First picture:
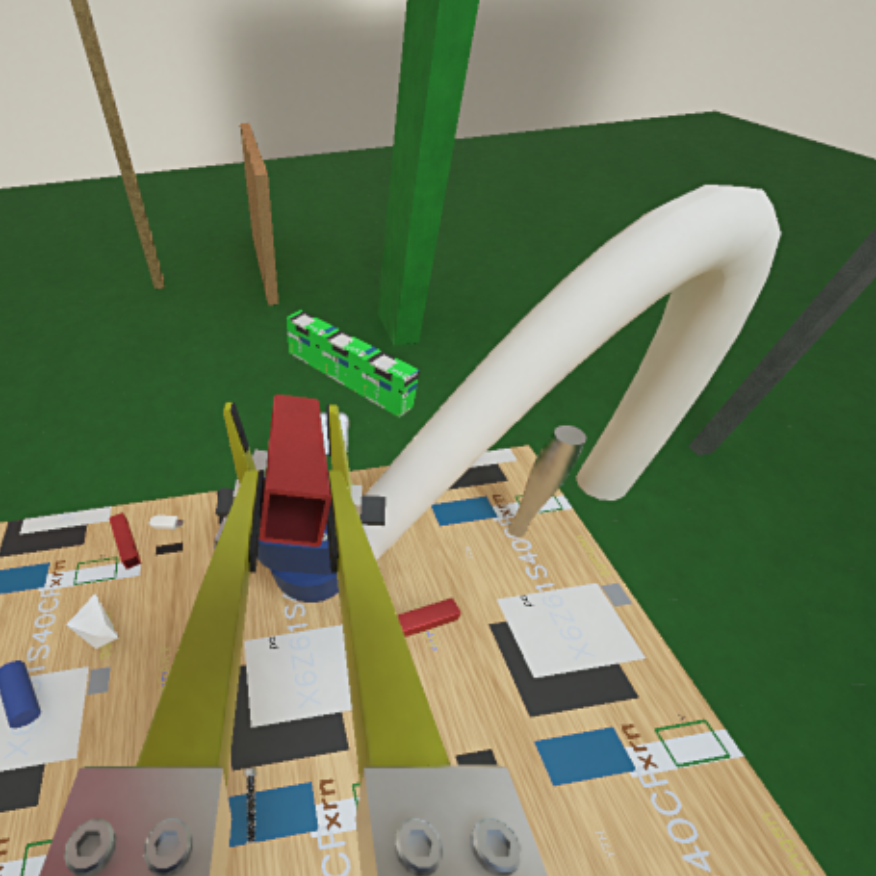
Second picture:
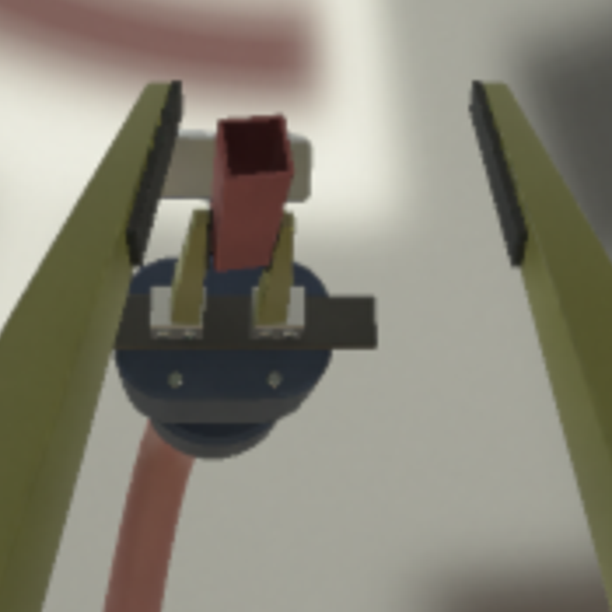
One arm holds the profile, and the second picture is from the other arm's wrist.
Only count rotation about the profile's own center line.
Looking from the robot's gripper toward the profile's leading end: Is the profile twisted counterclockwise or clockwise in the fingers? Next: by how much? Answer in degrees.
8° clockwise
